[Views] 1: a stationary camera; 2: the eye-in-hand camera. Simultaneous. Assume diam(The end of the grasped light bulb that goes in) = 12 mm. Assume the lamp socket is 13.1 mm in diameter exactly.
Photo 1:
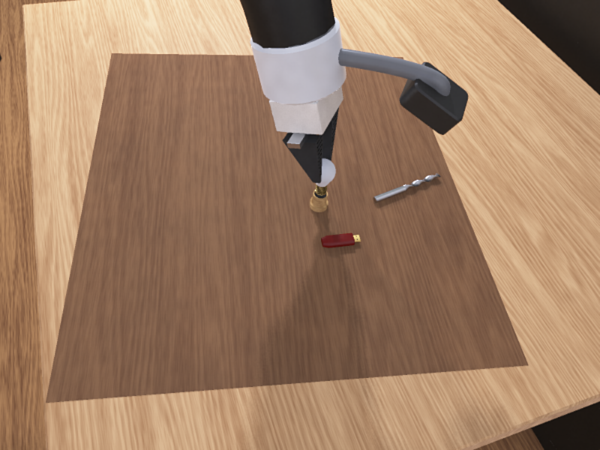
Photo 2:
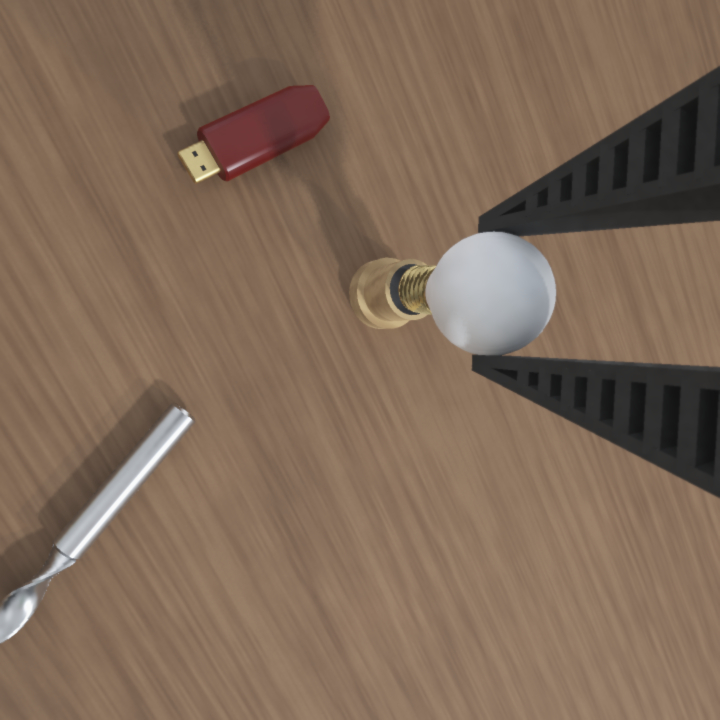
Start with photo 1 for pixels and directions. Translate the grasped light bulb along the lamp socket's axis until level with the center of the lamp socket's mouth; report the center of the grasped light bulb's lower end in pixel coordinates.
[320, 193]
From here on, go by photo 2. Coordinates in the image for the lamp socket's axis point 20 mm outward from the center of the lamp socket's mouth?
[456, 282]
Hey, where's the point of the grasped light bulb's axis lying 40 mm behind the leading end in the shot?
[536, 298]
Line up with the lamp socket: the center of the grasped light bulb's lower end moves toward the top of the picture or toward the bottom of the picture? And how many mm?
0.0 mm
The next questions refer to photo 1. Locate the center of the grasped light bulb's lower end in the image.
[320, 192]
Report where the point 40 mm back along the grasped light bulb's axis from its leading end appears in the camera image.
[323, 161]
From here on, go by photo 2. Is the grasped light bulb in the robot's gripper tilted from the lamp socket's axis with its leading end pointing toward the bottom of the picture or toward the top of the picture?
Up
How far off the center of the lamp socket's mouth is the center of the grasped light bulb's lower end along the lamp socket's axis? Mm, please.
2.5 mm
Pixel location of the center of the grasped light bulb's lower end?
[417, 288]
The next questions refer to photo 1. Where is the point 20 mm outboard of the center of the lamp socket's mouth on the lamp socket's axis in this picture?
[322, 180]
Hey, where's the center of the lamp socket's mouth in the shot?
[320, 193]
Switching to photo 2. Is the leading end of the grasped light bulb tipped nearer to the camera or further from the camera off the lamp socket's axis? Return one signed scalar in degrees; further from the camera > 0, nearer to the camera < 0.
-4
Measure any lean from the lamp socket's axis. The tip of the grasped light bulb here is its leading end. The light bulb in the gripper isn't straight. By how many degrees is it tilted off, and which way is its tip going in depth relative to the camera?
4°, tip toward the camera
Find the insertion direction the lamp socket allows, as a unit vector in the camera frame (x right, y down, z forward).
[-0.41, -0.04, 0.91]
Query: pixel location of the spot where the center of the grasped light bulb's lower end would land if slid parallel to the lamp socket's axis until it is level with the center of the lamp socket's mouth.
[412, 289]
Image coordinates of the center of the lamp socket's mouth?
[412, 289]
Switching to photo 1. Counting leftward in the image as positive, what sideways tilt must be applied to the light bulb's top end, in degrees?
-4°
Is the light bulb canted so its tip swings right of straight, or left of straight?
Right
